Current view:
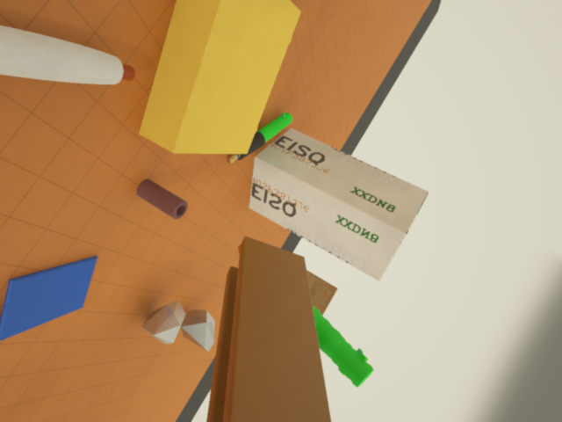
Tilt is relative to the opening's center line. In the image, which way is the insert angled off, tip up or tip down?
Tip up
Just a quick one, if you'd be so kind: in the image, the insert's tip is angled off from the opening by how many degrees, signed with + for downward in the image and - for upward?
-13.1°
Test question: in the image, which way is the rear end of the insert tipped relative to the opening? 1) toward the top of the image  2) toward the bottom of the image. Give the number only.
2
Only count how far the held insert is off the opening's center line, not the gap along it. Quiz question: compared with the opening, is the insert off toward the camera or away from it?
Toward it
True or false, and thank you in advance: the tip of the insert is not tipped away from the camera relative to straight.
False
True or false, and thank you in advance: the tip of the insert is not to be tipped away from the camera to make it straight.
True
